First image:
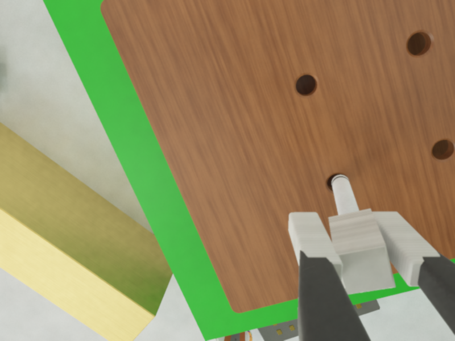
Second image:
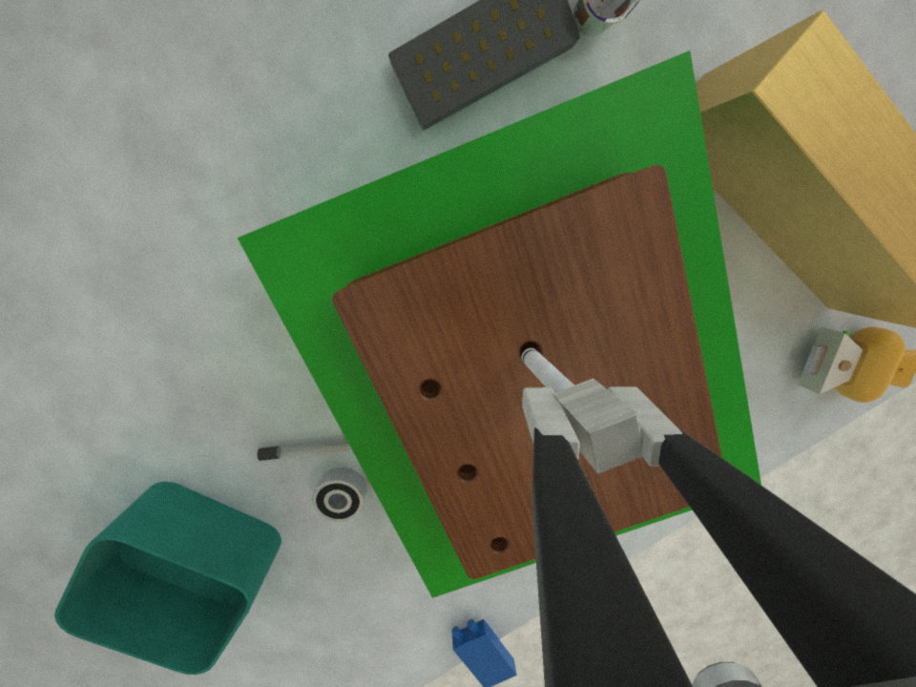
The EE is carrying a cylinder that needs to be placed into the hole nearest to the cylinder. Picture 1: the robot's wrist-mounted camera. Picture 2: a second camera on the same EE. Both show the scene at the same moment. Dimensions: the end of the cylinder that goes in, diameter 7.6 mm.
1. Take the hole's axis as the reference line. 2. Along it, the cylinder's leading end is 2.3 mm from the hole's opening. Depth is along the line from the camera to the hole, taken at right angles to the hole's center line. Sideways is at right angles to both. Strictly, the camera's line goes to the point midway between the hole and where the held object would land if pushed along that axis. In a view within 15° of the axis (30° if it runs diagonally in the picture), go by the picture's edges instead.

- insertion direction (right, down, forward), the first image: [0.09, -0.31, 0.95]
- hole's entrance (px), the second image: x=530, y=352
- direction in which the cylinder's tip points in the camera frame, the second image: [-0.15, -0.29, 0.95]
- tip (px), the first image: x=340, y=182
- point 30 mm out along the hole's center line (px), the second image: x=549, y=378
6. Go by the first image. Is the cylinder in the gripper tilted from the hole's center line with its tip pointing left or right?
right
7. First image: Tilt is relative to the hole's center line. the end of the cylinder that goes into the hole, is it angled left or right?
right
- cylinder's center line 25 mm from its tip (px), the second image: x=551, y=377
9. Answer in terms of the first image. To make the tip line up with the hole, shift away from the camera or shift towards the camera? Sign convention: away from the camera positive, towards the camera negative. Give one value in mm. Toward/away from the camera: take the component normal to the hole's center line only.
0.7
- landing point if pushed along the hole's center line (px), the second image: x=528, y=354
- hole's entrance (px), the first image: x=337, y=183
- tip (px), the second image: x=530, y=356
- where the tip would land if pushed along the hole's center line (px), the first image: x=339, y=181
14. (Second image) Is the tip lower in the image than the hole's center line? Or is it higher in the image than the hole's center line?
lower
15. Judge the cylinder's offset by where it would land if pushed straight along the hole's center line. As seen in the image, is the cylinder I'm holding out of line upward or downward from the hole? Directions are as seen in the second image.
downward
